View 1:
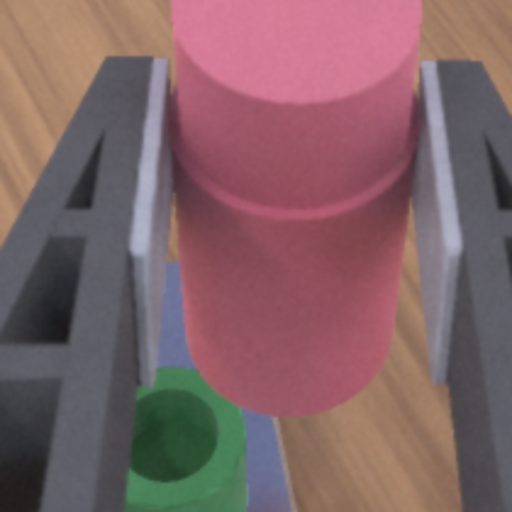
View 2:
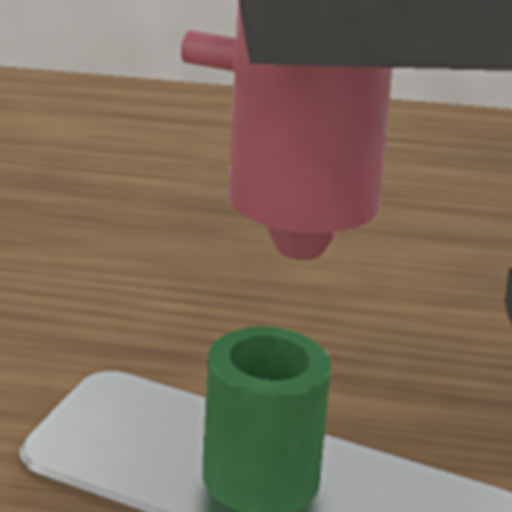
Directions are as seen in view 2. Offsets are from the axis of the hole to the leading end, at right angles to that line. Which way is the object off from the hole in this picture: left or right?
right
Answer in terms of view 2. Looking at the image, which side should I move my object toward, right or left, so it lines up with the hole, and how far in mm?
Left, 3 mm
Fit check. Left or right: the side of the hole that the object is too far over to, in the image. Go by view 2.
Right
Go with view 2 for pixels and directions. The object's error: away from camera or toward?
Away from the camera.
